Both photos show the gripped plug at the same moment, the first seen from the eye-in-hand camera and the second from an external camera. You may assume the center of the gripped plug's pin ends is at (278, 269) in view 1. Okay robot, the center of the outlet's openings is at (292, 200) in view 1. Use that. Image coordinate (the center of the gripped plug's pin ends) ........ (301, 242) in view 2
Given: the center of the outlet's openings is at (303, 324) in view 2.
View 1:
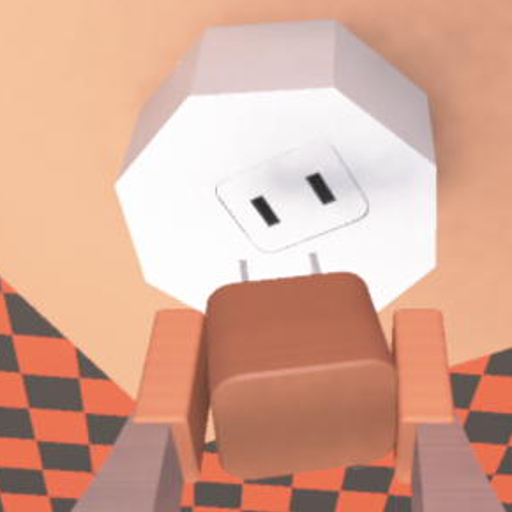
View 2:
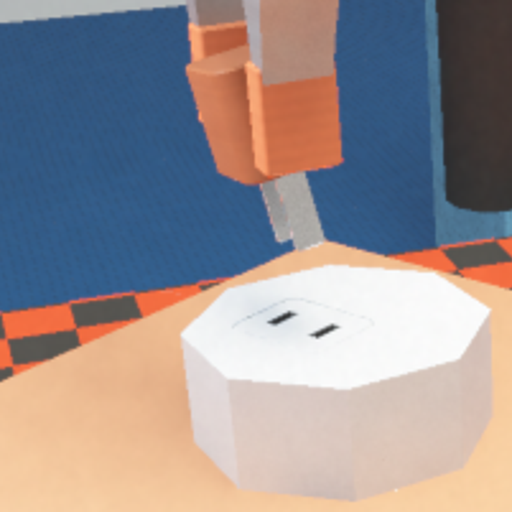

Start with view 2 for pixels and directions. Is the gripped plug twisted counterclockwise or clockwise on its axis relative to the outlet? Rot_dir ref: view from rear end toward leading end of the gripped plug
clockwise
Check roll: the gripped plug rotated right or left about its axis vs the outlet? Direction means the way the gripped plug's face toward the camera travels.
left
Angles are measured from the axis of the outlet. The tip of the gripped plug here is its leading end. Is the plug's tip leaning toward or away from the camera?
It's leaning toward the camera.
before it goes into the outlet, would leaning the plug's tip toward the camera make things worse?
yes
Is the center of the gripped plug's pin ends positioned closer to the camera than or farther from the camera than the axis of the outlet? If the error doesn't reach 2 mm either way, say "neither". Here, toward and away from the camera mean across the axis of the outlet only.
neither
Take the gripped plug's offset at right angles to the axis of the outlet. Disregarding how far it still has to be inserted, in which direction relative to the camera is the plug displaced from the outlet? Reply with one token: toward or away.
toward
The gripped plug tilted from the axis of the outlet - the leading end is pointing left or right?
right
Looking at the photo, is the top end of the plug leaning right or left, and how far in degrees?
Left, 11.8°
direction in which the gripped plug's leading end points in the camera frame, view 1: [-0.17, -0.57, 0.80]
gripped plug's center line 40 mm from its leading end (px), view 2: (245, 59)
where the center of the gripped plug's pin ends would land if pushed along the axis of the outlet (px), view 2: (308, 326)
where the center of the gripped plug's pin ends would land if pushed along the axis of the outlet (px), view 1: (283, 202)
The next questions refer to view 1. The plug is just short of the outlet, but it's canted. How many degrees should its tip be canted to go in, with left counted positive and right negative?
-8.6°
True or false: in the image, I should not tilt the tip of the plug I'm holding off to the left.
True
